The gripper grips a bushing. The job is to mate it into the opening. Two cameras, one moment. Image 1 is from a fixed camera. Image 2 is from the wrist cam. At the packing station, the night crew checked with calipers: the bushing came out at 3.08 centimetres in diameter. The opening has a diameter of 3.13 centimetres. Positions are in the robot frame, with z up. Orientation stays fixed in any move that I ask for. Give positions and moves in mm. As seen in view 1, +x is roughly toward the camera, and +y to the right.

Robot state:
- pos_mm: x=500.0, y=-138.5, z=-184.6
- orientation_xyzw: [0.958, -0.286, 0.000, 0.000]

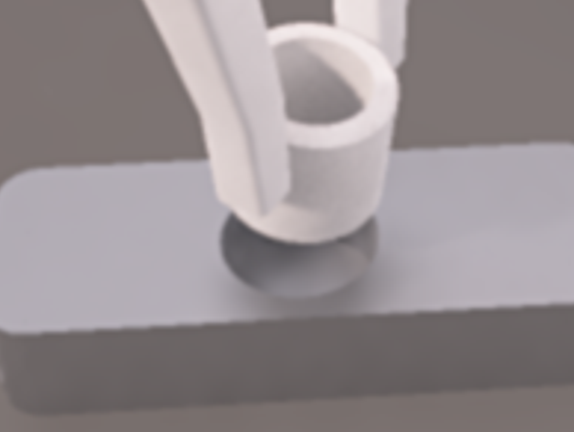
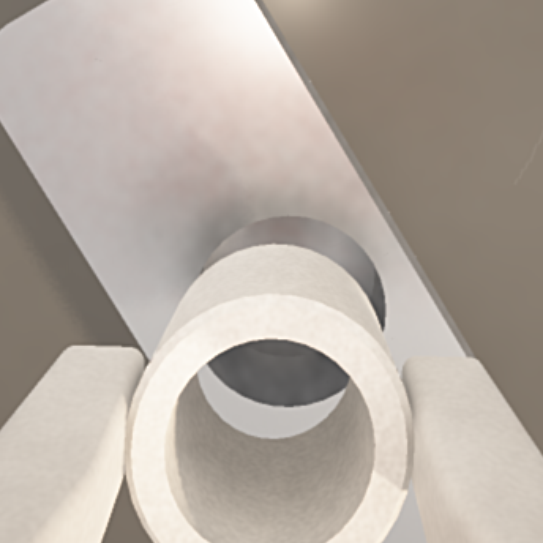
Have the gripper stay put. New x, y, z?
x=500.0, y=-138.5, z=-184.6

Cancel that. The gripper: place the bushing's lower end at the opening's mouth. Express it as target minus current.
x=1.6, y=-1.2, z=-14.2
